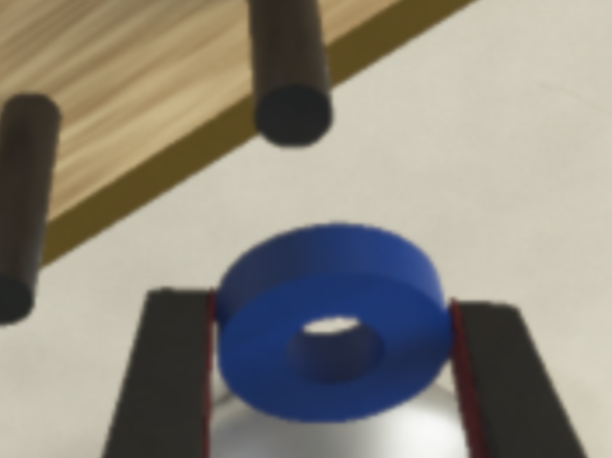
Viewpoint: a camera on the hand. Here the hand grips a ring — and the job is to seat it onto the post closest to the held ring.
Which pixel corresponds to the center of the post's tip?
(293, 117)
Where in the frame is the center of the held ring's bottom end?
(327, 300)
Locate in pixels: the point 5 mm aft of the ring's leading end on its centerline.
(332, 334)
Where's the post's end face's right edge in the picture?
(334, 113)
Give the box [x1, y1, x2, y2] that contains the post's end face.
[253, 84, 334, 149]
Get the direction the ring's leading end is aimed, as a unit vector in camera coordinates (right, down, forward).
[-0.04, -0.62, 0.78]
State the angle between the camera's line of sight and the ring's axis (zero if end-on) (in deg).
50°
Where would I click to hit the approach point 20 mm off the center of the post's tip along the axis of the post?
(303, 217)
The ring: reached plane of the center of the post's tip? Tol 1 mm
No
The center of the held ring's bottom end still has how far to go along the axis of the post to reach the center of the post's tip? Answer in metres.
0.0300 m
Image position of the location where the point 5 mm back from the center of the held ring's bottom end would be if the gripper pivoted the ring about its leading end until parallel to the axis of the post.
(330, 332)
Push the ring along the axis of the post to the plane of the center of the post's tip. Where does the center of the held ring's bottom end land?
(309, 139)
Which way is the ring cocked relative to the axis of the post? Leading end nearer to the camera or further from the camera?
Nearer
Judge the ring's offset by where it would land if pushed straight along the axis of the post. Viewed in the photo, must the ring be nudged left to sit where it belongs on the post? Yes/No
Yes
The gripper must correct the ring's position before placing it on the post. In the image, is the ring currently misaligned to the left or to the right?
To the right
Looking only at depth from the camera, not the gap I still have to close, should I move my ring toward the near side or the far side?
Toward the near side.
